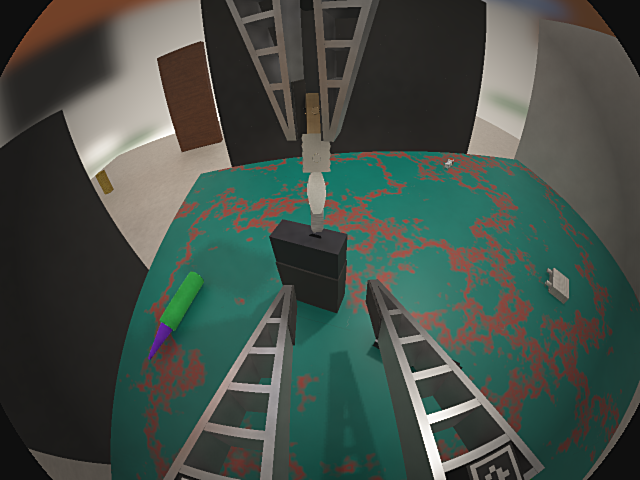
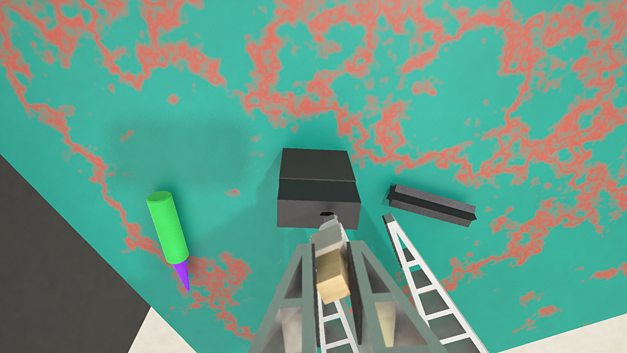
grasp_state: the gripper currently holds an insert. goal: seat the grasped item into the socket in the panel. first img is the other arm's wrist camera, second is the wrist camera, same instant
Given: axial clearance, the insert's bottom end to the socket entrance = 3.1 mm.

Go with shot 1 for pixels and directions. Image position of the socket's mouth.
(315, 235)
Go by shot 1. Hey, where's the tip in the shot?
(317, 231)
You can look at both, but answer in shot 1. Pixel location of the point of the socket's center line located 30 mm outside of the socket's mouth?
(311, 191)
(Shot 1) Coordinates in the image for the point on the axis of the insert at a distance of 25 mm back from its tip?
(316, 188)
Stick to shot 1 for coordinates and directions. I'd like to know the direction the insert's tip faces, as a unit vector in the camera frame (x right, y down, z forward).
[0.02, 0.89, 0.46]
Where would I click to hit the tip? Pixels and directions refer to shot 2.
(330, 216)
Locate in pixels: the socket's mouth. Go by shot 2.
(327, 214)
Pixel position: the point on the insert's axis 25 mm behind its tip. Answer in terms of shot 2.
(330, 233)
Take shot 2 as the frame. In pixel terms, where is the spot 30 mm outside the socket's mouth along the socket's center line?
(331, 251)
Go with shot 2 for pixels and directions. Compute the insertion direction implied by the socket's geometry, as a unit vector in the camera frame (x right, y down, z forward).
[-0.03, -0.46, 0.89]
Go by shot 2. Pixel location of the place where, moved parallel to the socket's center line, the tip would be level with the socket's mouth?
(329, 213)
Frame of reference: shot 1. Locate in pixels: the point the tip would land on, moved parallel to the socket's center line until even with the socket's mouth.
(317, 235)
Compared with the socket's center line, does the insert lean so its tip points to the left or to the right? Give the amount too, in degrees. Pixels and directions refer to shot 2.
2 degrees right
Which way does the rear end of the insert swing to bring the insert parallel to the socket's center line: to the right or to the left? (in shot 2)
right
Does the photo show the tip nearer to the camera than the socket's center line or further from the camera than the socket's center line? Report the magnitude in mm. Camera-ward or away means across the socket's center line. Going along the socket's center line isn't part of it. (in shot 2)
0.4 mm nearer
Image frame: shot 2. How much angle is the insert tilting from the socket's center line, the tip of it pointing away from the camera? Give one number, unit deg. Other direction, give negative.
+17
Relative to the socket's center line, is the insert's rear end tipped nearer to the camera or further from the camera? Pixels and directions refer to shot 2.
nearer
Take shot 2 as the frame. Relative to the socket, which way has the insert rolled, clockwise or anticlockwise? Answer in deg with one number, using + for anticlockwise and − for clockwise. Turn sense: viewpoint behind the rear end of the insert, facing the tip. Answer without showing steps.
+28
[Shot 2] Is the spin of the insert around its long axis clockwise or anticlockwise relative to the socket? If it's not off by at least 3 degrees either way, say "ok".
anticlockwise
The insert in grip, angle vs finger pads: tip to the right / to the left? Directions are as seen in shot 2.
right
